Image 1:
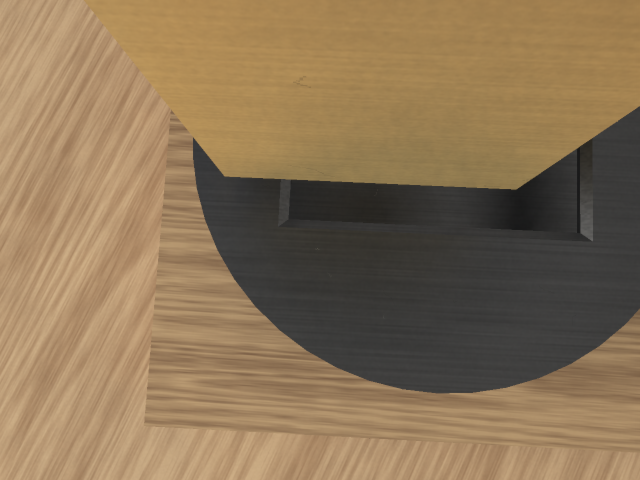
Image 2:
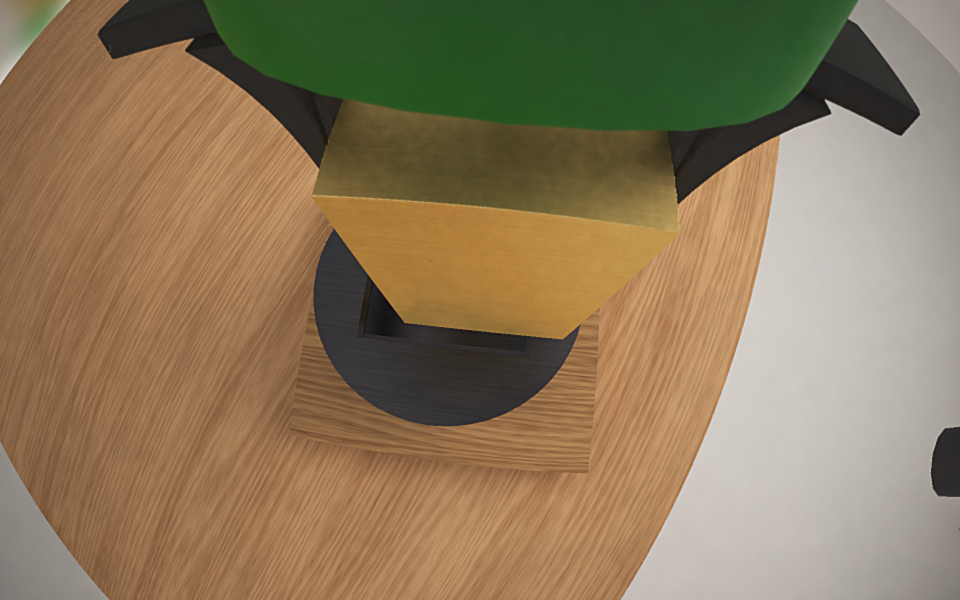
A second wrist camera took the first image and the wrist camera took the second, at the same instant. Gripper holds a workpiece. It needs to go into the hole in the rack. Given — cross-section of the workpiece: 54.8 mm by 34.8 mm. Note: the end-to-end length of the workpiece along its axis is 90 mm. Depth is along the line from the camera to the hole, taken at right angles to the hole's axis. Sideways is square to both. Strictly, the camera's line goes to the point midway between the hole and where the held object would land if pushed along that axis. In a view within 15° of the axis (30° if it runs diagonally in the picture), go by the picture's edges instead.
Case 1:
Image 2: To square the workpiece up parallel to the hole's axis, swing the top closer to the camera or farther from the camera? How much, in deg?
0°
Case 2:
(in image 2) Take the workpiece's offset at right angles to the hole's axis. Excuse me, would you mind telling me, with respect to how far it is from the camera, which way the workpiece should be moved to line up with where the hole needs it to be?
Farther from the camera
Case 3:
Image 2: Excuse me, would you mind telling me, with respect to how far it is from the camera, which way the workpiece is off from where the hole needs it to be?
Too near the camera
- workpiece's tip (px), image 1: (373,94)
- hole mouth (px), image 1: (437,127)
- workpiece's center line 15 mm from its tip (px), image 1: (379,60)
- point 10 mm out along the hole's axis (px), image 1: (446,111)
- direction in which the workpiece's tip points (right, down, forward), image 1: [0.01, 0.12, 0.99]
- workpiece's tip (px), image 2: (488,283)
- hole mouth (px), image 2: (449,288)
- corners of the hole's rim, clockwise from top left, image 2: (380,231), (533,245), (525,351), (362,332)
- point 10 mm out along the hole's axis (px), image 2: (447,280)
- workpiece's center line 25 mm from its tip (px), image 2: (491,257)
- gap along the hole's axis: 1.51 cm
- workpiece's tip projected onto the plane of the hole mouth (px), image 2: (487,294)
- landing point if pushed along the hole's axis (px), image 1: (368,120)
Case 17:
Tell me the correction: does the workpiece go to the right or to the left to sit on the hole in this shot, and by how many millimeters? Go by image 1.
To the right, 14.6 millimeters
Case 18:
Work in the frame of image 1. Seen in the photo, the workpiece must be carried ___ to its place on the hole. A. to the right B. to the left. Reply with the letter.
A
